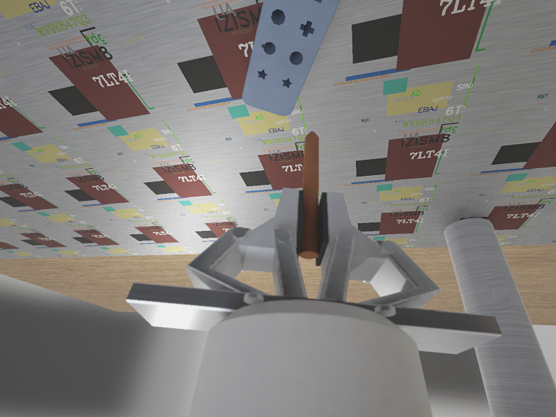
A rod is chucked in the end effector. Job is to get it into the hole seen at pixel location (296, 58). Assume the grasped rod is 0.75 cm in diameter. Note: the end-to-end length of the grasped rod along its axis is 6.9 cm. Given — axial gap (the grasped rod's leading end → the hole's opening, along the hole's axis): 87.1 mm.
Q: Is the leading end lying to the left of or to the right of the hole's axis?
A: right
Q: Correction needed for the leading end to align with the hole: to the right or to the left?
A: left
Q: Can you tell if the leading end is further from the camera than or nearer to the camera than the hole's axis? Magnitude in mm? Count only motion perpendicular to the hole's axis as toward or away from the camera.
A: 7.8 mm nearer
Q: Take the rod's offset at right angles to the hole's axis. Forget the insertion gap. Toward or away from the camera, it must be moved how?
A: Away from the camera
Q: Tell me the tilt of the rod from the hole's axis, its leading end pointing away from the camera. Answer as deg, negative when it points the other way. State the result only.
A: 0
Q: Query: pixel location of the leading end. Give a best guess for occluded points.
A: (312, 133)
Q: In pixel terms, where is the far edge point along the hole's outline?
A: (296, 65)
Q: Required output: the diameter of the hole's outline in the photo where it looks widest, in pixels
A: 13
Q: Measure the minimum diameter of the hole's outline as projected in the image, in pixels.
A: 13
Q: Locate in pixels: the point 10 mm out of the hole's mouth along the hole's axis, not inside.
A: (295, 66)
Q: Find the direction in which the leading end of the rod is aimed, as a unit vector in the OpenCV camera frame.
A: [0.08, -0.83, 0.55]
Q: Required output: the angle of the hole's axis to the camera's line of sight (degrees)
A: 28
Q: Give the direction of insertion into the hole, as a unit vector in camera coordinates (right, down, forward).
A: [0.08, -0.83, 0.55]
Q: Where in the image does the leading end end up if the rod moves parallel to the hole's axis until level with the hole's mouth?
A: (314, 48)
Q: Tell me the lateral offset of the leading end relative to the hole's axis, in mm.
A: 14.8
